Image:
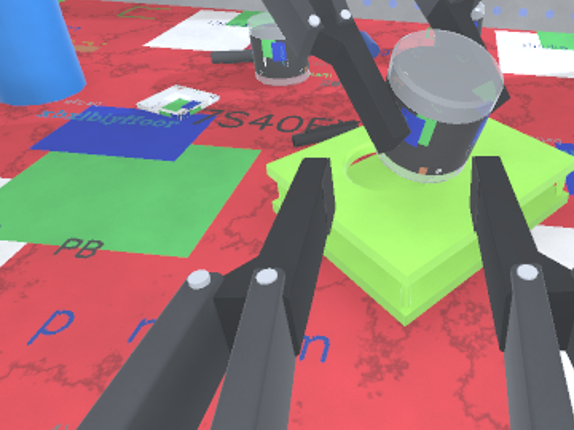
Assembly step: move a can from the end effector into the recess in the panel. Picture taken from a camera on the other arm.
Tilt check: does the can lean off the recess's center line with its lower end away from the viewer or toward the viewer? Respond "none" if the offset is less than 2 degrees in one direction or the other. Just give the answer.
away

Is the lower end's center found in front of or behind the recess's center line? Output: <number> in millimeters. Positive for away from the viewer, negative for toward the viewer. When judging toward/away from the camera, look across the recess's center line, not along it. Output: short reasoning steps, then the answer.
Lower end at [420, 146], recess at [390, 163]
Gap along the axis ≈ 29.0 mm
Pushed straight in, it lands at [417, 190]
Its miss has a component of 25.4 px toward the viewer
Scale that way ≈ 0.96 px/mm
Offset = 25.4 / 0.96 = 26.5 mm
So: -26.5

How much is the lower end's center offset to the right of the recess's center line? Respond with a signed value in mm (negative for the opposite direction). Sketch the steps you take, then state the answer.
Lower end at [420, 146], recess at [390, 163]
Gap along the axis ≈ 29.0 mm
Pushed straight in, it lands at [417, 190]
Its miss has a component of 28.2 px to the right
Scale that way ≈ 1.7 px/mm
Offset = 28.2 / 1.7 = 16.6 mm
So: 16.6

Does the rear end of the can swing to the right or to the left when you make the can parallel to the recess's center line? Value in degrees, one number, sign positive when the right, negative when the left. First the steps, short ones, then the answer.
Lower end at [420, 146]
50 mm back along its center line: [445, 75]
If it were straight, that would be at [424, 56]
The difference has a component of 20.4 px to the right
At about 2.15 px/mm, that's 20.4 / 2.15 = 9.5 mm
Its rear end leans asin(9.5 / 50) = 11° that way, so its lower end points to the left
So: -11
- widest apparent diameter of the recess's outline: 90 px
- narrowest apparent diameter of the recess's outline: 49 px
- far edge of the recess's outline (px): [392, 141]
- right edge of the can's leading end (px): [462, 153]
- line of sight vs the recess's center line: 57 degrees
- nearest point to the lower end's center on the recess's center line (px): [390, 121]
